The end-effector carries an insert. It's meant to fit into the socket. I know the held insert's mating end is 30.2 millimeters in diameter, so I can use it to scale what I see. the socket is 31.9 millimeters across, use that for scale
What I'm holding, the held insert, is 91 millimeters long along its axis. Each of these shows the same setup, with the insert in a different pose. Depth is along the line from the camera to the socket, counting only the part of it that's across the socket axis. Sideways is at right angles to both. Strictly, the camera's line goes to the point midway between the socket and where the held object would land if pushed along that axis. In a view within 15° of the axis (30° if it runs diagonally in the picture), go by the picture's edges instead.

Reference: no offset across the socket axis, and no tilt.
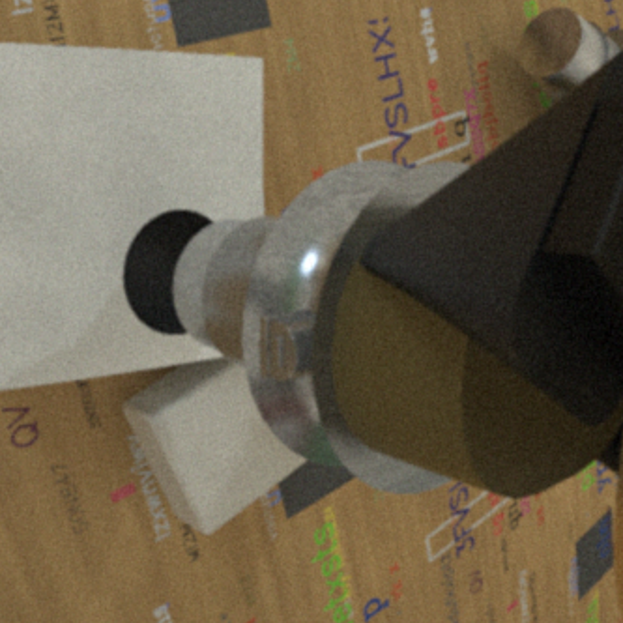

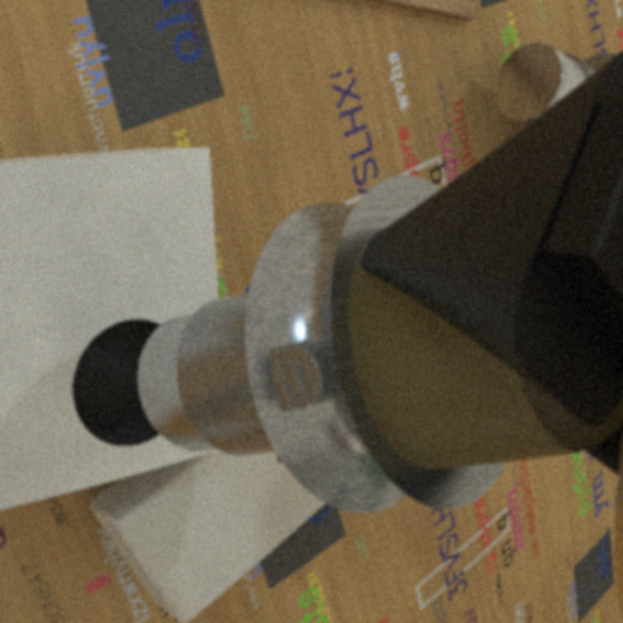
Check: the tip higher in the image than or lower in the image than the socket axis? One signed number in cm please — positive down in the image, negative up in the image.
-0.6
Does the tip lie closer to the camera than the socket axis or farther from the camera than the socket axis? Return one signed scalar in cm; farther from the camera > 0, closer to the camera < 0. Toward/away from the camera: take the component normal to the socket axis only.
0.0
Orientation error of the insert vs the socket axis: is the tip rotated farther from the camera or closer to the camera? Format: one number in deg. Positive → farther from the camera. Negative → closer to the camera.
-1

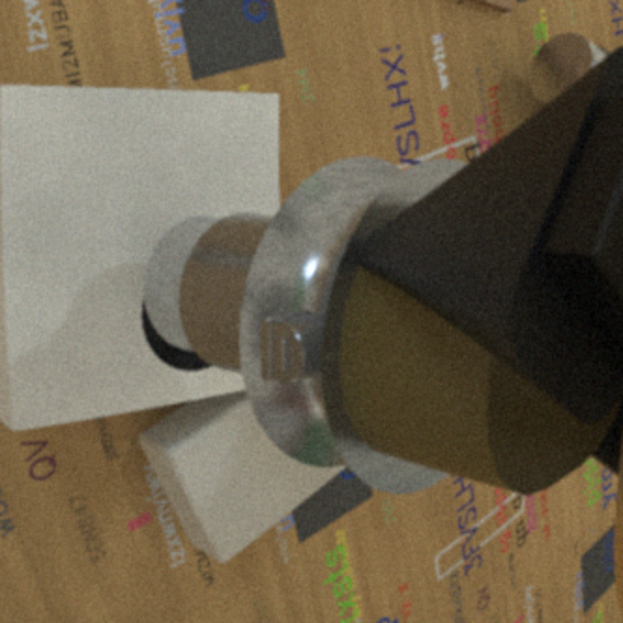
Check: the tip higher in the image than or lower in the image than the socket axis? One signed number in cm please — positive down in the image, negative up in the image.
-0.6
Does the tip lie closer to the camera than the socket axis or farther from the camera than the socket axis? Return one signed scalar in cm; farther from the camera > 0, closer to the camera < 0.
-1.5
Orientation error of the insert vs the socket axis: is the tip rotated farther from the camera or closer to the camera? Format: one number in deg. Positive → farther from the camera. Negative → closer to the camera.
-6

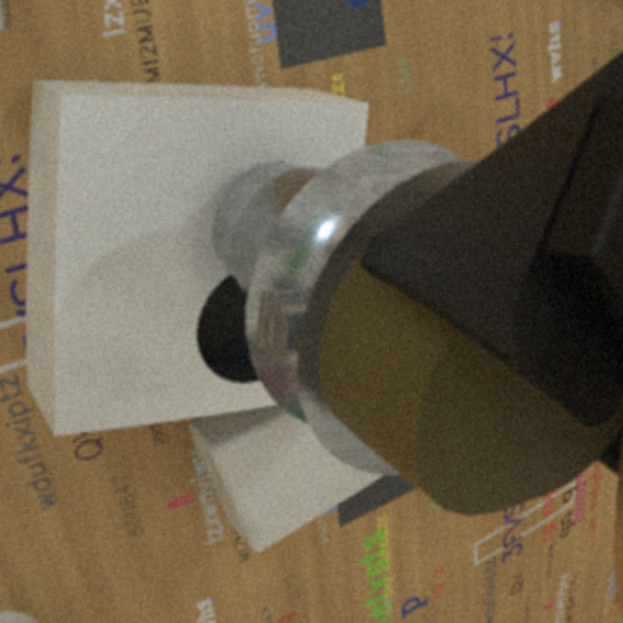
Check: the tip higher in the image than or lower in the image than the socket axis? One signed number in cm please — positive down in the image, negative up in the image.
-2.2
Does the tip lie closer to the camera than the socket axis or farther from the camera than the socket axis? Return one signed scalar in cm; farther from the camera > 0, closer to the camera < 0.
-1.5
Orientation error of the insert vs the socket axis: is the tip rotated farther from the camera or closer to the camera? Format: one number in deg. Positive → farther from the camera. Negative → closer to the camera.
0

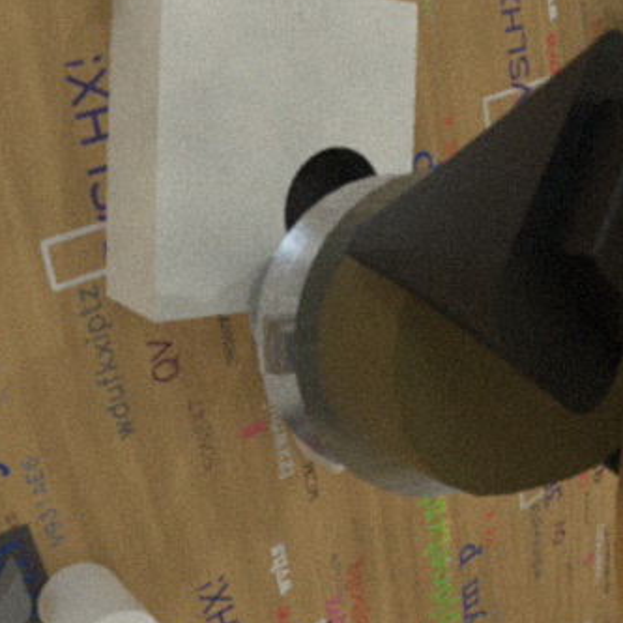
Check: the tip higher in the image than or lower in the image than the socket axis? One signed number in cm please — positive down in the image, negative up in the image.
+2.5
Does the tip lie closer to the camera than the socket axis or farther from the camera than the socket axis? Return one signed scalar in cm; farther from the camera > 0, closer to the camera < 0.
-0.7
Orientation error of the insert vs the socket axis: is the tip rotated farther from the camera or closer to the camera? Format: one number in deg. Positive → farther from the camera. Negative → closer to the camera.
+16

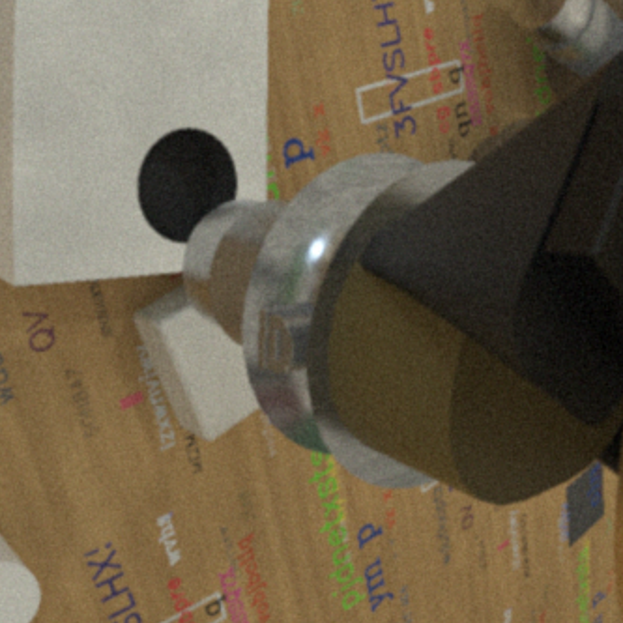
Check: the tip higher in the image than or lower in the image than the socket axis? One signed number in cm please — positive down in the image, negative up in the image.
+1.7
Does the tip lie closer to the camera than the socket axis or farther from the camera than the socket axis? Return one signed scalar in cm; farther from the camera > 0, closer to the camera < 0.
-0.7
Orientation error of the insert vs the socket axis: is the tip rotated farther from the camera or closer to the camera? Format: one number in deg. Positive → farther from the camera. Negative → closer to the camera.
+1

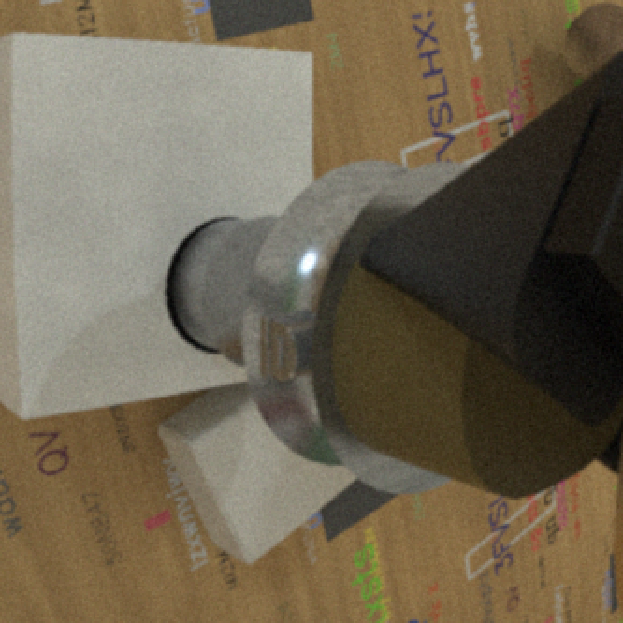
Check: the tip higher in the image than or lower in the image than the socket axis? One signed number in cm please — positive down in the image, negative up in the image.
-0.1
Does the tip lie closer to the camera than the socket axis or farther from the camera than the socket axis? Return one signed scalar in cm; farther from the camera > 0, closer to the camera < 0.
0.0
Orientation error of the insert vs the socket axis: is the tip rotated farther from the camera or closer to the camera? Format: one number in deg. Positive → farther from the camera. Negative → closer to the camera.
0

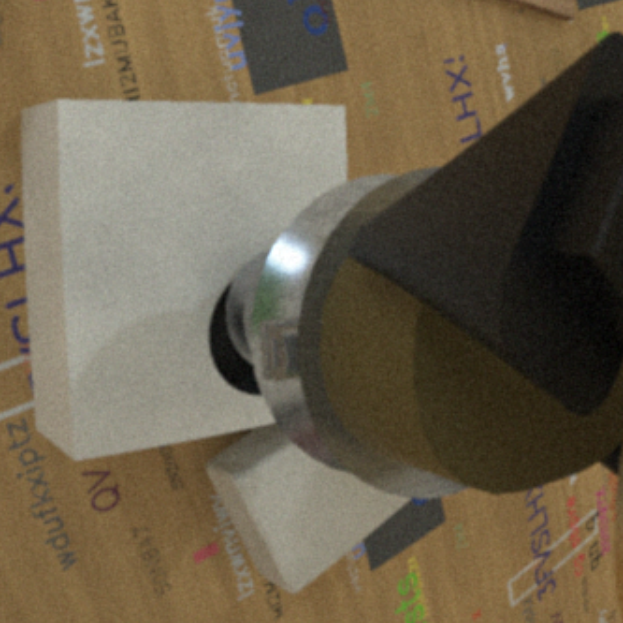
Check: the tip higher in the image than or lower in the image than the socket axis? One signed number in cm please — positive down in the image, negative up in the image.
-0.6
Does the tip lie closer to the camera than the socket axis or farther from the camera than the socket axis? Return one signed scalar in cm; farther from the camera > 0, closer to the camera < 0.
+0.1
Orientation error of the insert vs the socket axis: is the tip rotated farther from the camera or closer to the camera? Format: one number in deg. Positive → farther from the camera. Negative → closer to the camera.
+9
